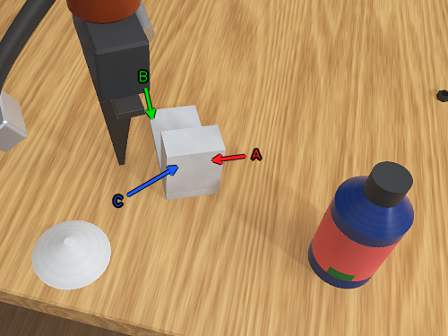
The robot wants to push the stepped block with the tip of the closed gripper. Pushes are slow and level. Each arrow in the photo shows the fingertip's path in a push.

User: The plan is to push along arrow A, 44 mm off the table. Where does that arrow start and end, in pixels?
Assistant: From (244, 156) to (213, 160)

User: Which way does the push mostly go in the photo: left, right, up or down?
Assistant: left

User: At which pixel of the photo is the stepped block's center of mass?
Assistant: (187, 155)

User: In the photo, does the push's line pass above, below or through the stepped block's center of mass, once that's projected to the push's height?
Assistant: Below it

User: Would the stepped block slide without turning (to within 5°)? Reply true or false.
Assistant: false
